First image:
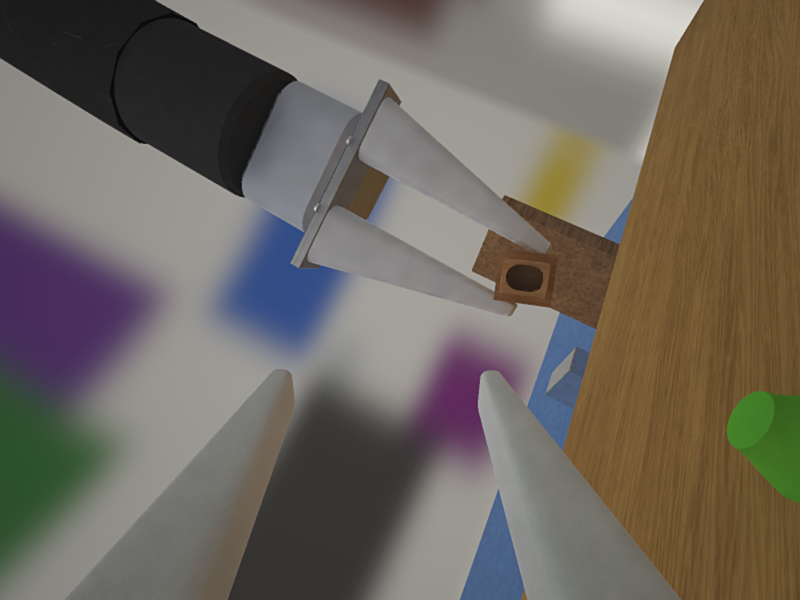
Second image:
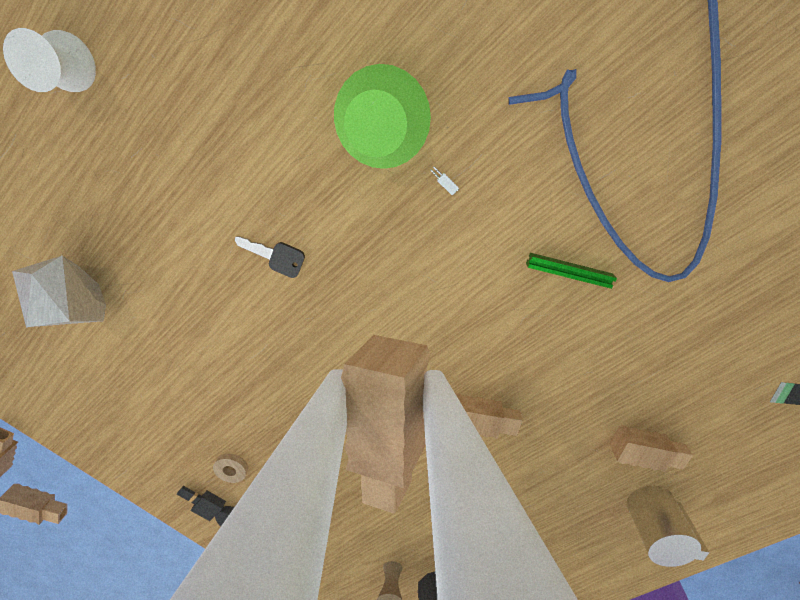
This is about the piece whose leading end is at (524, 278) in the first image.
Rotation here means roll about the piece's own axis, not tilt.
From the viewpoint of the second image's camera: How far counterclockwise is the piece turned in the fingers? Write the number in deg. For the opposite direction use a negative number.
-21.9
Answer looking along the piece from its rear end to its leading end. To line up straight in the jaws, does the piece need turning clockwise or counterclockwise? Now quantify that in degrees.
21.9 degrees counterclockwise
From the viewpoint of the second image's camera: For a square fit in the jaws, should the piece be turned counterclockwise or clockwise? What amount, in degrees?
21.9 degrees counterclockwise
